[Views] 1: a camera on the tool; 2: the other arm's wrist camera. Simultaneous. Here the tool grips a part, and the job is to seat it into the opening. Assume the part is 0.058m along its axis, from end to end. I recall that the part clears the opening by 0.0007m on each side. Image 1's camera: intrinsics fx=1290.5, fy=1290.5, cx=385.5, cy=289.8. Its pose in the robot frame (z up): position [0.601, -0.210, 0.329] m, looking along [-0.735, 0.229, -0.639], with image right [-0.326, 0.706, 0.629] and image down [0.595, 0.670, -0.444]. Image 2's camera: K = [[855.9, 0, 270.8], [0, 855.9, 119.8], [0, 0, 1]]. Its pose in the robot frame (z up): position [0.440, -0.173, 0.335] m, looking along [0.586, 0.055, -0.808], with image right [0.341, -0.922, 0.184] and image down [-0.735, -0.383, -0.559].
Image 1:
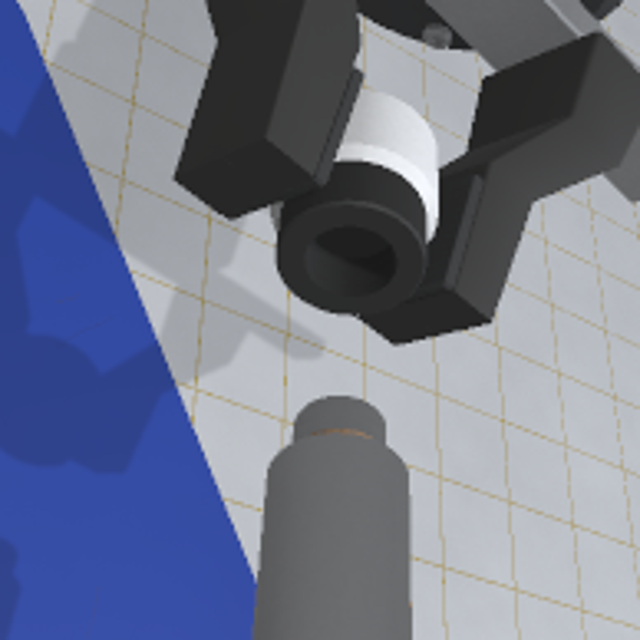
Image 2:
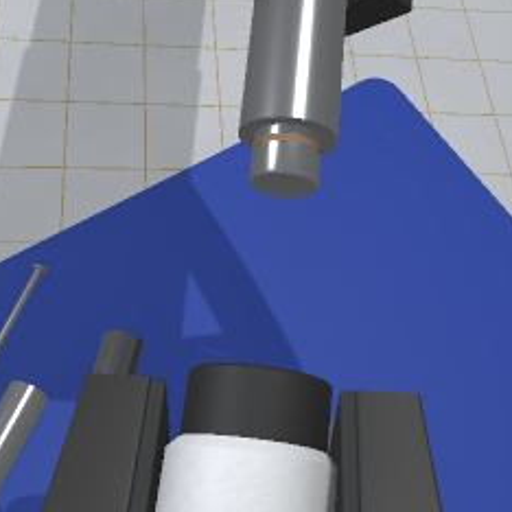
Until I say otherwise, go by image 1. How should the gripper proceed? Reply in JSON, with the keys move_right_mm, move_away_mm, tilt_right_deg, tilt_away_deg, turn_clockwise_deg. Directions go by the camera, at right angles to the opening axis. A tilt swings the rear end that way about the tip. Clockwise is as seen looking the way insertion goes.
{"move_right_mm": 0.0, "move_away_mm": 0.1, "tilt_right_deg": -1, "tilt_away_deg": -1, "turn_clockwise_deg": 0}
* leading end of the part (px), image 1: (340, 425)
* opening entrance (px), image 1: (350, 262)
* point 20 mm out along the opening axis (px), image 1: (343, 376)
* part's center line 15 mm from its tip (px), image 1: (336, 537)
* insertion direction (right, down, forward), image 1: [0.02, -0.67, 0.74]
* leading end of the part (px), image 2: (283, 185)
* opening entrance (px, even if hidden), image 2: (260, 377)
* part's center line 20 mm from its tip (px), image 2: (294, 67)
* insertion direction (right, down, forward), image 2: [-0.11, 0.89, -0.44]
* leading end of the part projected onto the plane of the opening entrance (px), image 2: (261, 377)
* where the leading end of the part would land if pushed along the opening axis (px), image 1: (350, 261)
